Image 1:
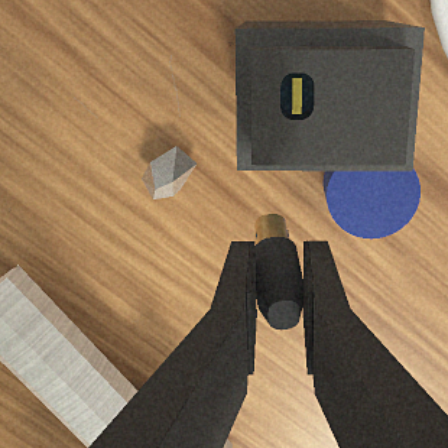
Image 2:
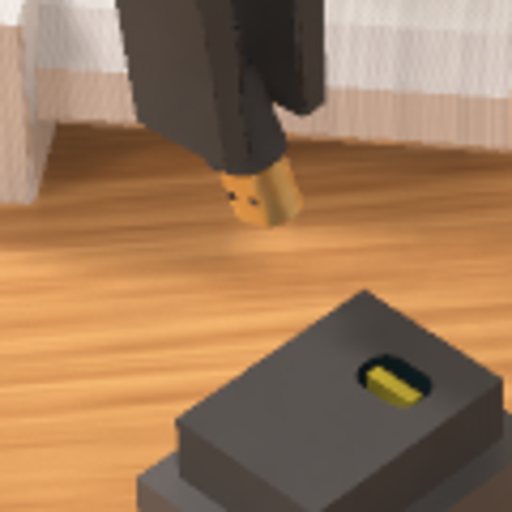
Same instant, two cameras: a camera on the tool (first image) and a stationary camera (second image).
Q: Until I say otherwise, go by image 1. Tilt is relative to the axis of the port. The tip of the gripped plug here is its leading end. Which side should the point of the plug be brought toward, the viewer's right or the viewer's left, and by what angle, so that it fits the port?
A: The viewer's right, 7°

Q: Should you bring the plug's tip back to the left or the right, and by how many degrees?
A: The right, 7°

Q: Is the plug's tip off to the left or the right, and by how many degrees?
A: The left, 7°

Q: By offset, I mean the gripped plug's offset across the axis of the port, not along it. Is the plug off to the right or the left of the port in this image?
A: The left

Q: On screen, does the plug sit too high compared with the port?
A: No

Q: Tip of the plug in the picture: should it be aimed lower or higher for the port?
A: lower

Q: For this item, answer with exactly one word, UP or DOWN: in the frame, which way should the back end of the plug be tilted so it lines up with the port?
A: UP
